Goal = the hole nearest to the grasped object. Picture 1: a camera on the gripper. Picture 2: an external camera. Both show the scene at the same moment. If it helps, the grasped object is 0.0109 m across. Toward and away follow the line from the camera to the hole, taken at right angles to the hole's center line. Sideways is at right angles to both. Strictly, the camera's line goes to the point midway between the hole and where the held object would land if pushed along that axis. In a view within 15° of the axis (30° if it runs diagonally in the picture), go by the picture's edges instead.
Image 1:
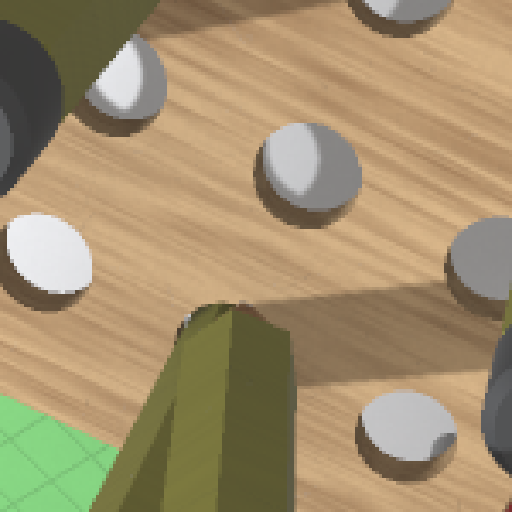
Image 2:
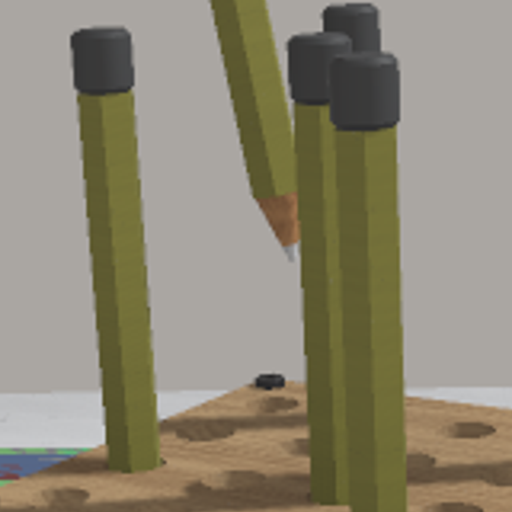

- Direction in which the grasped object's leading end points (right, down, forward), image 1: [0.06, -0.54, 0.84]
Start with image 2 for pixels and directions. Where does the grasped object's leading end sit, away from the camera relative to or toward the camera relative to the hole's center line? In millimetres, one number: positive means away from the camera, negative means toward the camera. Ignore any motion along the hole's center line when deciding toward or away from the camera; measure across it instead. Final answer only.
0
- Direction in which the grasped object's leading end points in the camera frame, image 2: [0.20, 0.91, 0.35]
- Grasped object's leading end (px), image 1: [244, 306]
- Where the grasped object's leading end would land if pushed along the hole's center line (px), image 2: [302, 447]
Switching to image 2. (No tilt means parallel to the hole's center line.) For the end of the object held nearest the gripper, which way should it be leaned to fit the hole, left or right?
right
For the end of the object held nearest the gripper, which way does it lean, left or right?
left
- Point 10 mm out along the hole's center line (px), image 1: [291, 209]
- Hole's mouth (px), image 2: [302, 446]
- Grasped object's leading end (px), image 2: [293, 261]
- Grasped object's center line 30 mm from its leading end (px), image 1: [234, 452]
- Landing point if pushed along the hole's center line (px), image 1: [306, 173]
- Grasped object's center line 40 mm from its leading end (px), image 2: [247, 45]
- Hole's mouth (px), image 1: [307, 176]
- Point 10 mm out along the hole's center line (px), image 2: [300, 397]
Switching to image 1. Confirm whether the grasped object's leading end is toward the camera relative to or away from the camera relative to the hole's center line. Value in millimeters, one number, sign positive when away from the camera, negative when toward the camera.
0
